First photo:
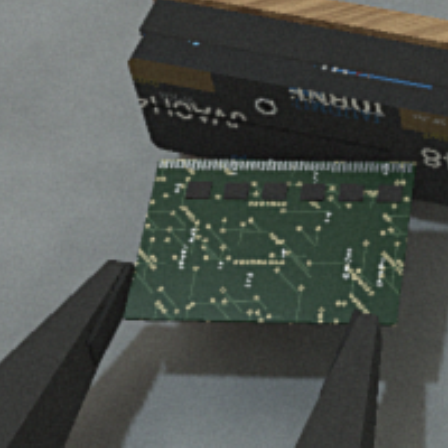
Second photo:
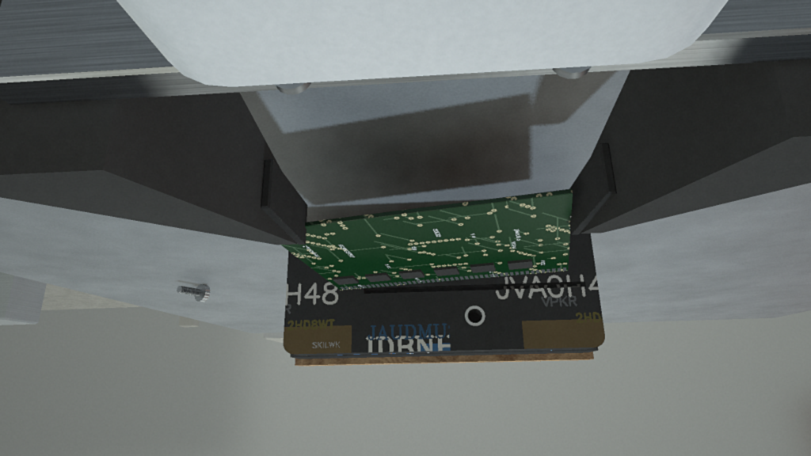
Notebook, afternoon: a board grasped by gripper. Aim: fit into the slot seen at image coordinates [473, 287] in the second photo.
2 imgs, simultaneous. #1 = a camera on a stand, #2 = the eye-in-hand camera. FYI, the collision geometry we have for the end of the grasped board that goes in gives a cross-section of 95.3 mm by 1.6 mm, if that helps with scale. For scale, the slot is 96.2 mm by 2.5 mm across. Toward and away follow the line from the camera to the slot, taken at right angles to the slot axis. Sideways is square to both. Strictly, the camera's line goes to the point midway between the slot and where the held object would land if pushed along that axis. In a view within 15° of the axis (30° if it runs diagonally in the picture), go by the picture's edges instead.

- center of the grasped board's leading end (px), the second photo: x=447, y=279
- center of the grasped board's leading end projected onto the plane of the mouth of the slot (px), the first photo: x=299, y=135
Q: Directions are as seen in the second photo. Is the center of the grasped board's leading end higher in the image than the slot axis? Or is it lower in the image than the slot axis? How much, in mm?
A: 1.2 mm higher
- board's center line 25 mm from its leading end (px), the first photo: x=276, y=222
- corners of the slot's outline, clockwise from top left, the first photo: x=155, y=103, x=388, y=148, x=389, y=152, x=156, y=107
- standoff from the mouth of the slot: 12.5 mm
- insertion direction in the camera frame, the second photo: [0.07, 0.31, 0.95]
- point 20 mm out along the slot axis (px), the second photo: x=476, y=278
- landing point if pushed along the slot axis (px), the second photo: x=447, y=285
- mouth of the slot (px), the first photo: x=270, y=127
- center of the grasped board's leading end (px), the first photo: x=287, y=161
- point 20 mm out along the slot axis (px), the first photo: x=250, y=169
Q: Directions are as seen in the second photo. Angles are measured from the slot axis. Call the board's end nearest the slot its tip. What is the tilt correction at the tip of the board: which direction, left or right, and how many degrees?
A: Left, 11.8°
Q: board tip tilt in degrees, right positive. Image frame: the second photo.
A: 11.8
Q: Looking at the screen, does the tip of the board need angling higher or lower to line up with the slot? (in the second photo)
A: Higher
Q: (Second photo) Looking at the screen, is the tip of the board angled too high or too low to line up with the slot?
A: Too low
